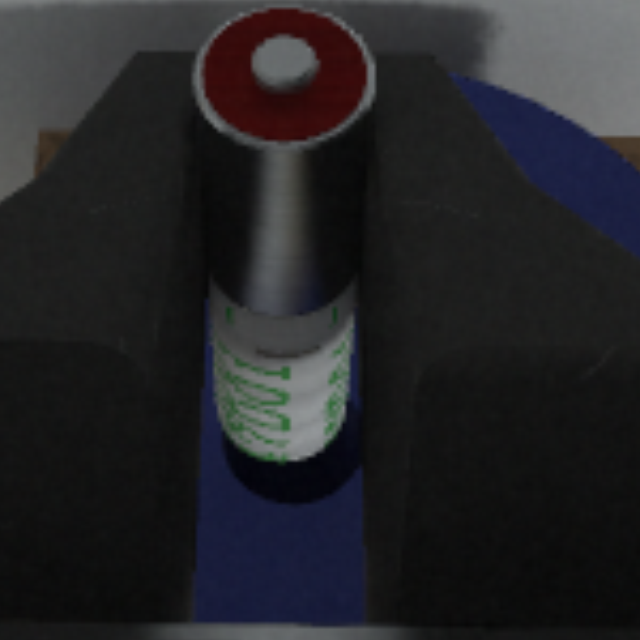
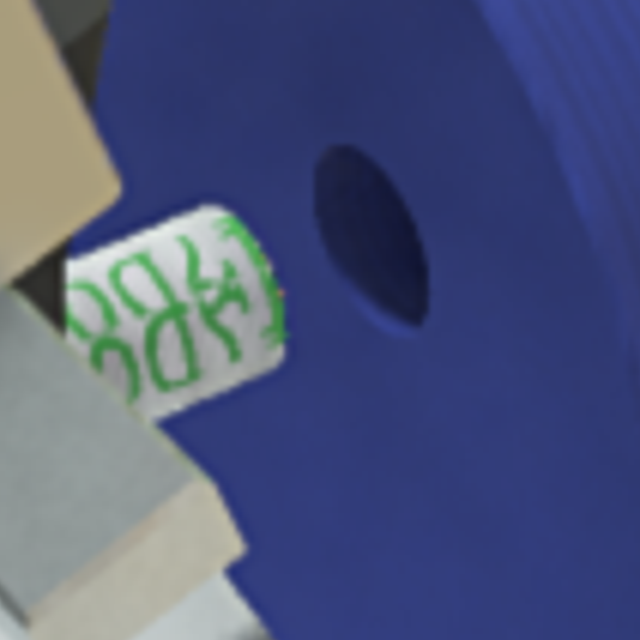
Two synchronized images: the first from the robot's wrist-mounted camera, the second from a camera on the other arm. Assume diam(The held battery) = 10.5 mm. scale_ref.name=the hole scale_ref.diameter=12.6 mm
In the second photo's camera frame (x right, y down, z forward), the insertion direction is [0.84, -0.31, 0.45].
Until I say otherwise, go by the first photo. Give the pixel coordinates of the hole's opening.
(293, 436)
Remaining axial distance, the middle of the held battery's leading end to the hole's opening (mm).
10.2 mm
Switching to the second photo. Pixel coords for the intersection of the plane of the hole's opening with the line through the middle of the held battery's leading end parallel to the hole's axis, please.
(380, 227)
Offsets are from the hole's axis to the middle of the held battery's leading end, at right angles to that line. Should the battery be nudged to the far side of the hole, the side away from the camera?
Yes
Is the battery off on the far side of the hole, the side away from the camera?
No
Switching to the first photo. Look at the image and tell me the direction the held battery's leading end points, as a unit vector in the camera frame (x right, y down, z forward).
[0.00, 0.56, 0.83]
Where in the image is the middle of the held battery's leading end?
(281, 403)
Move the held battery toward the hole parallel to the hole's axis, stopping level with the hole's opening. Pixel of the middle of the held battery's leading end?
(280, 453)
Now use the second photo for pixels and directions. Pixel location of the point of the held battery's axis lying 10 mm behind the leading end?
(101, 346)
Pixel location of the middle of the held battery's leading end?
(241, 286)
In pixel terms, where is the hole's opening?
(370, 240)
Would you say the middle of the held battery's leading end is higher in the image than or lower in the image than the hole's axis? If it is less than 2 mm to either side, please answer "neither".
neither
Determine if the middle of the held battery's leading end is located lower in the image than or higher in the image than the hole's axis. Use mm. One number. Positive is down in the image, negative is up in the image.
-0.5
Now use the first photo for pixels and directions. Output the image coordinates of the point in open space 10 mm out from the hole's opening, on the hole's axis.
(294, 386)
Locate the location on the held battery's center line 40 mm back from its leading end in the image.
(284, 113)
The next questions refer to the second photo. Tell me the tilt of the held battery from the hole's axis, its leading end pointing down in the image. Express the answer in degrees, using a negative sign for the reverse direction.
0
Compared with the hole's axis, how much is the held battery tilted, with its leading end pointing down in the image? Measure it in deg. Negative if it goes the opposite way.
0
